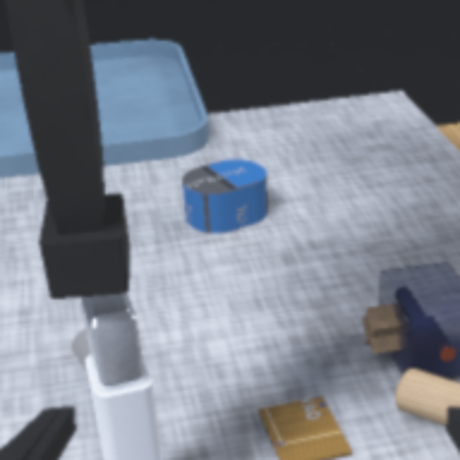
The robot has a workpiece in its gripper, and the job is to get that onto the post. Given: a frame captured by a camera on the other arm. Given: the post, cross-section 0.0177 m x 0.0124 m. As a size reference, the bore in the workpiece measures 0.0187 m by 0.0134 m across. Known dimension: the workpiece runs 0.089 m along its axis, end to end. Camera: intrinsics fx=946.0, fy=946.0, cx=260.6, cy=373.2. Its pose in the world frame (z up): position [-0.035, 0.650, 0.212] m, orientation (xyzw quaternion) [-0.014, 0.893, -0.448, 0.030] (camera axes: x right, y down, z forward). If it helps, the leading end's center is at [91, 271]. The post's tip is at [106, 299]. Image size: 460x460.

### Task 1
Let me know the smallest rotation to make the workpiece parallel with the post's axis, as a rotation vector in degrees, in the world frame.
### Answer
[0, 0, 0]
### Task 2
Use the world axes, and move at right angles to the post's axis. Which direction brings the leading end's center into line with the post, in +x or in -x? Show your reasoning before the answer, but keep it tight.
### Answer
Move right ≈ 2.6 mm, along [-0.96, -0.27, 0.00]
Move away from the camera ≈ 0.0 mm, along [0.27, -0.96, 0.00]
x: 2.6 × -0.96 + 0.0 × 0.27 = -2.5 mm
=> -x
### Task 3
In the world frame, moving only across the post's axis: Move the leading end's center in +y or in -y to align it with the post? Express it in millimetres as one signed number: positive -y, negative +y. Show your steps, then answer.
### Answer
Move right ≈ 2.6 mm, along [-0.96, -0.27, 0.00]
Move away from the camera ≈ 0.0 mm, along [0.27, -0.96, 0.00]
y: 2.6 × -0.27 + 0.0 × -0.96 = -0.7 mm
=> 0.7
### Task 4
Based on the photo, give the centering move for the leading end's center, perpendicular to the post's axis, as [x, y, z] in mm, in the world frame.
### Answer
[-2.5, -0.7, 0.0]
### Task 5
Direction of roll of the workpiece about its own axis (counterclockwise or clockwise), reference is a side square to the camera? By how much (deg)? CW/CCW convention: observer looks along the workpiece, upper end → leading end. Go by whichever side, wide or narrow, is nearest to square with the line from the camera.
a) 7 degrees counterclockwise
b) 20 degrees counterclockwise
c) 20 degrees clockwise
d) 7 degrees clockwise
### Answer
d
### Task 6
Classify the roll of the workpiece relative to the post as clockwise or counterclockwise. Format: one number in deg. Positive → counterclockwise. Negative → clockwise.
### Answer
-12
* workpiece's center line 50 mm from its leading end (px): [59, 79]
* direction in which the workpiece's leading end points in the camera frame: [0.04, 0.80, 0.60]
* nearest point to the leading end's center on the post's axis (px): [101, 270]
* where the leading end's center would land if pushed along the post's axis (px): [96, 301]
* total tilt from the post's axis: 0 degrees
